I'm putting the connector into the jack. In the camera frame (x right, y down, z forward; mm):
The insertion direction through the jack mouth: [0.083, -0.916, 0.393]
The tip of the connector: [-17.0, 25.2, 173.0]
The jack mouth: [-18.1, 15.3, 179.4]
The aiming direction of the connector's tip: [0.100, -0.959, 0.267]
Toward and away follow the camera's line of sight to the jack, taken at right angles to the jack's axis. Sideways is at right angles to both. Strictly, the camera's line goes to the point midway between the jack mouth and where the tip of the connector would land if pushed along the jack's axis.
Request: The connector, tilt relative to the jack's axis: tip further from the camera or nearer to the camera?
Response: Nearer

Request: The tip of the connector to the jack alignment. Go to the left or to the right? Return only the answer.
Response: Left

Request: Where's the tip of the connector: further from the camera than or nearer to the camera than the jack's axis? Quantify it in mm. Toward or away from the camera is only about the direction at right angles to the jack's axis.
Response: Nearer, 2.2 mm
